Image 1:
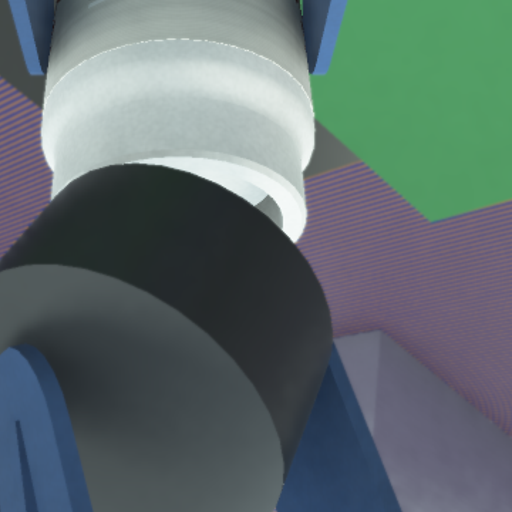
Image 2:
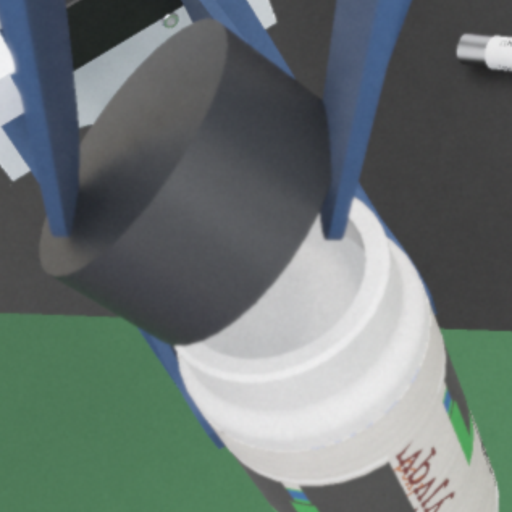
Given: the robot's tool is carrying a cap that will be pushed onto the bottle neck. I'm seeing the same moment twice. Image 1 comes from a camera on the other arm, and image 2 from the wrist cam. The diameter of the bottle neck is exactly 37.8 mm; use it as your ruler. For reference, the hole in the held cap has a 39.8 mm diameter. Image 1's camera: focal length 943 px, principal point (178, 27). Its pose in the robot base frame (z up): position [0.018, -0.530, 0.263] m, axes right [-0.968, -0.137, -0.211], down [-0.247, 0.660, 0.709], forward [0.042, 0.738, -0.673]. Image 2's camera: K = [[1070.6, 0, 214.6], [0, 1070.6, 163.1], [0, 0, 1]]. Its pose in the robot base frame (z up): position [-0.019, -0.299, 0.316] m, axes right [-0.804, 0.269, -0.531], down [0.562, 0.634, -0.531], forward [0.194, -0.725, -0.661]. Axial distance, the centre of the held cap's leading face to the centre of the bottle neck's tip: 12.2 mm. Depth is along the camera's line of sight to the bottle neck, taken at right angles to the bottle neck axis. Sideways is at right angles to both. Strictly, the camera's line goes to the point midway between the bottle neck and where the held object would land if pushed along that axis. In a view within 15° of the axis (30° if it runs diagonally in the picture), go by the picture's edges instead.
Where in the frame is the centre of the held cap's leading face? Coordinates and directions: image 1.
(178, 297)
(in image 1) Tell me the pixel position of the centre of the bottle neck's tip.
(178, 226)
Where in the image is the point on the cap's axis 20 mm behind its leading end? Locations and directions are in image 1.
(112, 407)
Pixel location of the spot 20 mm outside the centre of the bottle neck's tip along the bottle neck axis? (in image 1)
(178, 359)
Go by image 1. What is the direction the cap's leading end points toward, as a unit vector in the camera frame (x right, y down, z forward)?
[0.39, -0.42, 0.82]
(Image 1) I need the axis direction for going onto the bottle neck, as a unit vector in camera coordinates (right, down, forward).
[0.00, -0.75, 0.67]
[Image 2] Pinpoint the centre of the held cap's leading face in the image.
(239, 217)
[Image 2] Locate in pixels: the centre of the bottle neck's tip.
(270, 272)
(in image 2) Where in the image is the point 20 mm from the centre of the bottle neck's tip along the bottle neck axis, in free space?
(227, 194)
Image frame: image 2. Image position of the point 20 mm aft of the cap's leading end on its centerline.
(134, 147)
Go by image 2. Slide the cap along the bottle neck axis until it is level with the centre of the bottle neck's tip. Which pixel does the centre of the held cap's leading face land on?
(264, 264)
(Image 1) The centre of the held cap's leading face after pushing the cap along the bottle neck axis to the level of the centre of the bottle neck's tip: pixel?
(178, 218)
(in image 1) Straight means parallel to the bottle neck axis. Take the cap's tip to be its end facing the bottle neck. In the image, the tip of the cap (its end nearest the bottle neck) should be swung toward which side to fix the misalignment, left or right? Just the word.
left
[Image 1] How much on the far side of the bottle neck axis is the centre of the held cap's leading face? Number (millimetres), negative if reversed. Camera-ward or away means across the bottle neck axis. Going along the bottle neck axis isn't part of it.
-2
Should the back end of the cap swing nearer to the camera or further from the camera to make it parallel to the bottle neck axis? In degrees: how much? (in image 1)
Further, 21°
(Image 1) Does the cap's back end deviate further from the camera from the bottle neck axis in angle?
No
